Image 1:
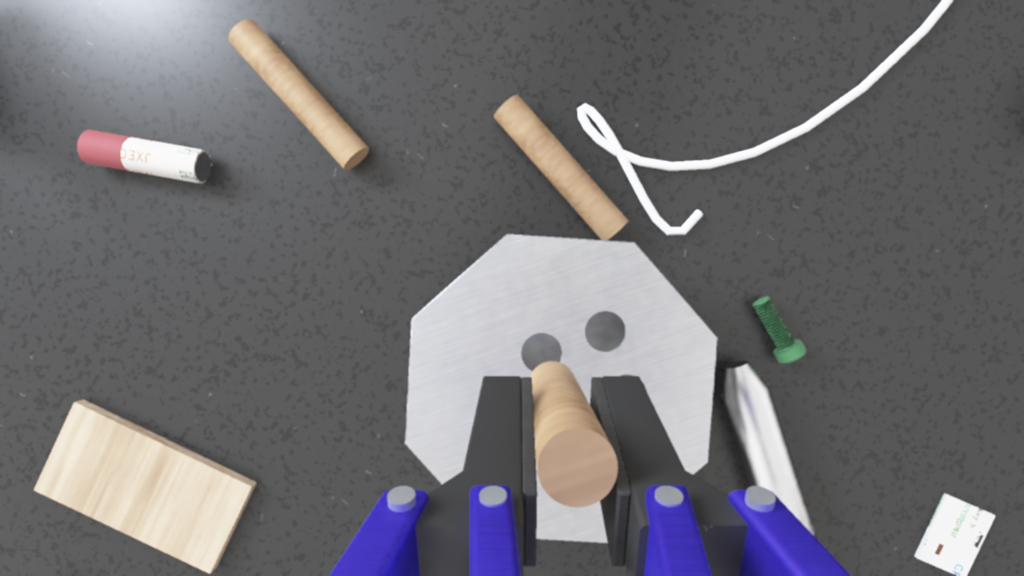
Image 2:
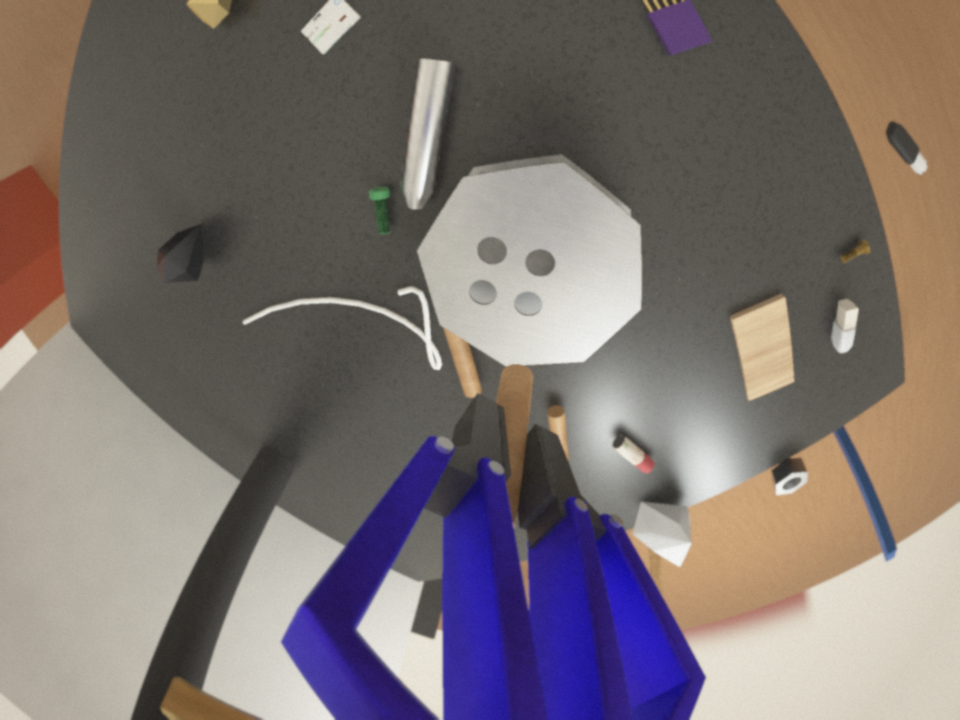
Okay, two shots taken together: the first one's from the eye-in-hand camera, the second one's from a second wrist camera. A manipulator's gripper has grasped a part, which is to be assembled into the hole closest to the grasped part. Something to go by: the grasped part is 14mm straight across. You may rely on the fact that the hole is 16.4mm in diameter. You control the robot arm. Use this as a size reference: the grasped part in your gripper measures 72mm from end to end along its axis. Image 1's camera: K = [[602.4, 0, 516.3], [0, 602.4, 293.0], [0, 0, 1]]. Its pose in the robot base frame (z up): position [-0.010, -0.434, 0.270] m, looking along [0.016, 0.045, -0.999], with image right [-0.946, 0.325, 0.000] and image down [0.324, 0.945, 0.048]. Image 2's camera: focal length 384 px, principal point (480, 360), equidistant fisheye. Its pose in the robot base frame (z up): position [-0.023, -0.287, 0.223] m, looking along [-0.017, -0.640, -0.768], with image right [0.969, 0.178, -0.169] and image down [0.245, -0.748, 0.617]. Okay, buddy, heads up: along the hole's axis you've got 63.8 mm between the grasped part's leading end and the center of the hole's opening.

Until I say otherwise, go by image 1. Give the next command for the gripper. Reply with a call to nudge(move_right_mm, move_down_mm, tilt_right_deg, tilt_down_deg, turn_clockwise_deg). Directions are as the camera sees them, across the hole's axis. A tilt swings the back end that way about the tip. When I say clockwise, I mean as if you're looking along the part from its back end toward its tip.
nudge(-0.5, 0.1, 0, 0, 0)
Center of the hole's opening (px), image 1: (541, 353)
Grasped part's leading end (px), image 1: (552, 384)
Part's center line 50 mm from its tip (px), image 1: (566, 432)
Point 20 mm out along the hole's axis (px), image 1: (543, 361)
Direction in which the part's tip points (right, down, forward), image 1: [0.00, -0.05, 1.00]
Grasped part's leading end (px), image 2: (517, 376)
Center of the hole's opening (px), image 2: (528, 304)
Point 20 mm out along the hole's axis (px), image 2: (525, 322)
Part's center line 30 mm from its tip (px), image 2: (509, 426)
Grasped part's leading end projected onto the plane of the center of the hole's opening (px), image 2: (527, 303)
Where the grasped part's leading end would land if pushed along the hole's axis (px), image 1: (542, 353)
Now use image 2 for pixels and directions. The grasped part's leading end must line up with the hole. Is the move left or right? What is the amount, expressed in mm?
Right, 0.5 mm
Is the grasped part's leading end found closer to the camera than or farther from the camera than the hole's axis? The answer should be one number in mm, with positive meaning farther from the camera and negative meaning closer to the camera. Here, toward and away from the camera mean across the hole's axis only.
-0.1
